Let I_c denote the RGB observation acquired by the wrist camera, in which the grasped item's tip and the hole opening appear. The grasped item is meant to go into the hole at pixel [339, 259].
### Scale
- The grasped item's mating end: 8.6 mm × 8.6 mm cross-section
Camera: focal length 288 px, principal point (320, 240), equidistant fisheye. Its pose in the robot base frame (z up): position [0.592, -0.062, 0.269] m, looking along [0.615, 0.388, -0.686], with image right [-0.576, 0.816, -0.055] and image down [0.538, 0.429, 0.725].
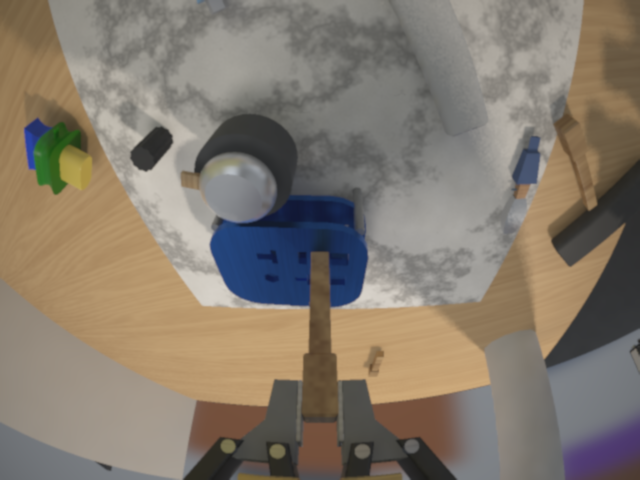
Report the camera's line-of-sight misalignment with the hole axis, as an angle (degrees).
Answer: 50

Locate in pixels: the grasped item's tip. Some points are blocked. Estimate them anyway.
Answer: (320, 257)

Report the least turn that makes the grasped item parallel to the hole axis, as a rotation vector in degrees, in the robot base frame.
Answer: [0, 6, 0]

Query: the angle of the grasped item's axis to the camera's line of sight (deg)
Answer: 45

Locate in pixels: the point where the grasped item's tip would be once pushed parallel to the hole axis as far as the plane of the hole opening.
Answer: (320, 256)

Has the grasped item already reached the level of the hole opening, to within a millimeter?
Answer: Yes

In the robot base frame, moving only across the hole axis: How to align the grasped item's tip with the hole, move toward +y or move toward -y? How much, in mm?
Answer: 9 mm +y

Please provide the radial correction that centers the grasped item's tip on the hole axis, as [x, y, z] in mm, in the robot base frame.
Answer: [-4.0, 8.9, 0.0]

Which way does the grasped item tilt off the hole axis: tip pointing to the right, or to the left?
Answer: Left

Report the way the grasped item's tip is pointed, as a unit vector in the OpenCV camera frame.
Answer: [0.00, -0.67, 0.75]

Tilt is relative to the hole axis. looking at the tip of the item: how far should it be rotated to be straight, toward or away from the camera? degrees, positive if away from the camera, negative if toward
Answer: -5°

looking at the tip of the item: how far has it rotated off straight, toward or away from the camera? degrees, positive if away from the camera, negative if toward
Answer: +5°

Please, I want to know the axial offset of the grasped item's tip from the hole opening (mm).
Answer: 1

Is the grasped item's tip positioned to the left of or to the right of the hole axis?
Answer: Left

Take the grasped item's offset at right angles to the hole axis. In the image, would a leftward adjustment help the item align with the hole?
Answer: No

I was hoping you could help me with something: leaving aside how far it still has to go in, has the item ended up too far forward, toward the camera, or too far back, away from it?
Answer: forward

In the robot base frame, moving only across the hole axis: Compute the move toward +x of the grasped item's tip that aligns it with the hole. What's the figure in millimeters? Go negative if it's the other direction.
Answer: -4

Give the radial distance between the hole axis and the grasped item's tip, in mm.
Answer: 10
